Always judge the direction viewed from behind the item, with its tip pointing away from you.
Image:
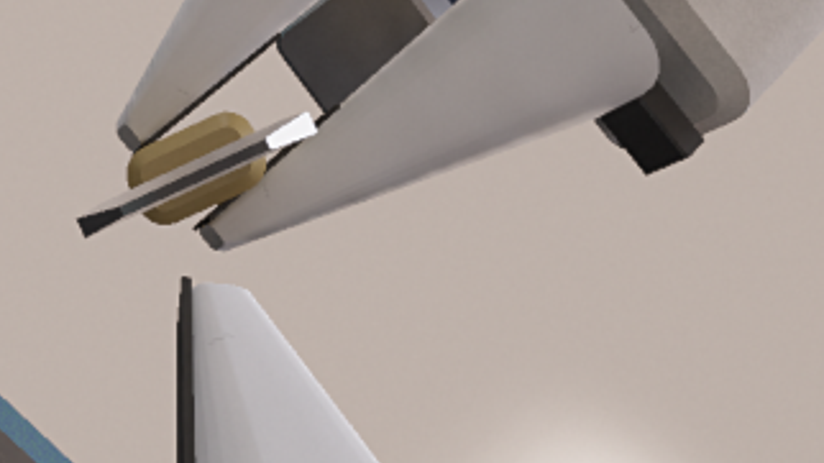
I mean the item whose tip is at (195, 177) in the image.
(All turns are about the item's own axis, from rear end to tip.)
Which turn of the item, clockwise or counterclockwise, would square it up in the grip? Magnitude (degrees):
15° clockwise
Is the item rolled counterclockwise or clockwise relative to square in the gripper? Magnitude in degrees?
15° counterclockwise
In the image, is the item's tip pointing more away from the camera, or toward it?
Toward
